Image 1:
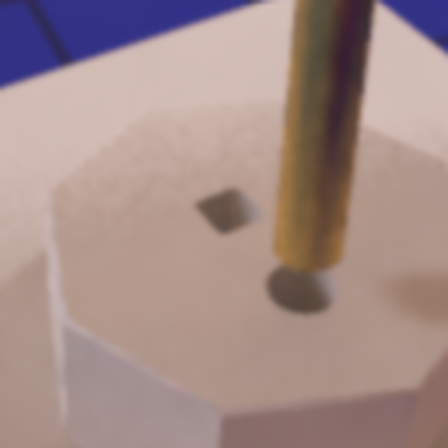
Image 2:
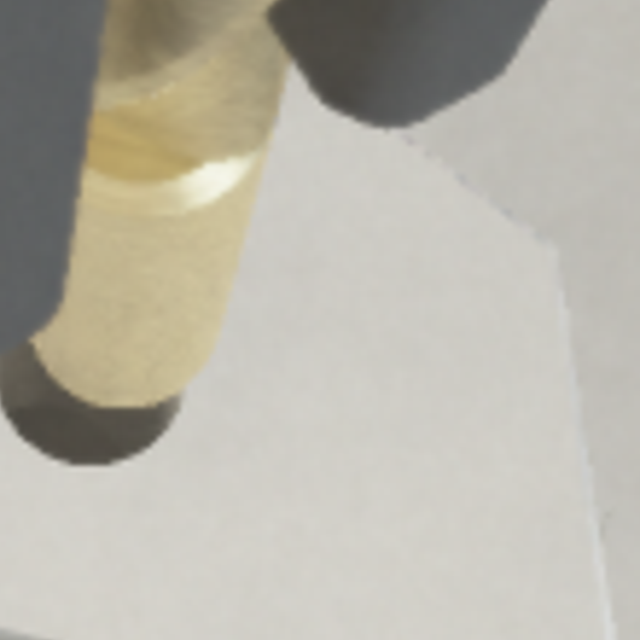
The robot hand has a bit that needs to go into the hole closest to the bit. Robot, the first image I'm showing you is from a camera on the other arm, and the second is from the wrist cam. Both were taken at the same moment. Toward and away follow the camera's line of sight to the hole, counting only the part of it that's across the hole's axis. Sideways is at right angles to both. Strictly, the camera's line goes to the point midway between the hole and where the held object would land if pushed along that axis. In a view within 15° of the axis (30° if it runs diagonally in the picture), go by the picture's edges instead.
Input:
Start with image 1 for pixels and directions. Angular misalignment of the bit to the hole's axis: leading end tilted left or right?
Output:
right
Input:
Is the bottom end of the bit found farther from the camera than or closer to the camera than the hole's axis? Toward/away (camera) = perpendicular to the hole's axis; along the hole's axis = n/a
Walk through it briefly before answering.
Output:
Image 1: leading end at [307, 255], hole at [301, 287]
Image 2: leading end at [125, 314], hole at [90, 369]
Let g be the gap along the axis, d the offset away from image 1's camera, and s the offset to the right in image 1
s ≈ 0.0 mm
In image 1 it looks 4.0 mm out along the axis: 0.7 g + 0.72 d = 4.0
In image 2 it looks 2.8 mm out along the axis: 0.29 g - 0.77 d + 0.57 s = 2.8
Solving: g = 6.8 mm, d = -1.1 mm
=> closer
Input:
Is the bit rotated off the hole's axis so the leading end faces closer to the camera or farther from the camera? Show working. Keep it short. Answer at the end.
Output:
If it were straight, the bit would be seen about 46° from end-on
It's seen about 54° from end-on
Its top leans 54 - 46 = 8° farther from the camera, so its leading end points closer to the camera
=> closer
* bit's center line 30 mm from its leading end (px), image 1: [331, 35]
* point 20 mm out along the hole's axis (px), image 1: [320, 169]
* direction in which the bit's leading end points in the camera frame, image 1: [-0.01, 0.82, 0.57]
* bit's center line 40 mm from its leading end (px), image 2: [147, 83]
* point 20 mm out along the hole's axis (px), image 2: [143, 231]
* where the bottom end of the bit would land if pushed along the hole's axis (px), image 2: [108, 357]
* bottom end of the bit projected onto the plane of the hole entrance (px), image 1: [301, 293]
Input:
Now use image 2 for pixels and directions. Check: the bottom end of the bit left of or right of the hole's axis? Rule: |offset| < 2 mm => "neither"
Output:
neither
